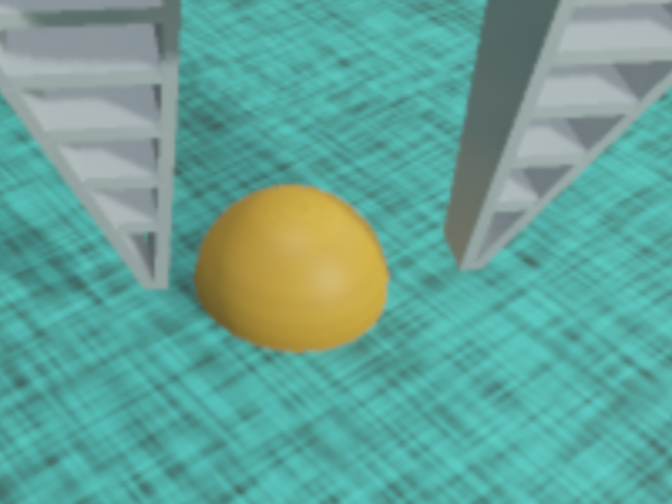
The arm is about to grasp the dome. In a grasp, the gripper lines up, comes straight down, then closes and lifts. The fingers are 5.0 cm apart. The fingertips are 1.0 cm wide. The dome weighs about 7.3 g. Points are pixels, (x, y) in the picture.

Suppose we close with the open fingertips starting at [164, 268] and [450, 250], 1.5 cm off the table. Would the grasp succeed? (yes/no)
no
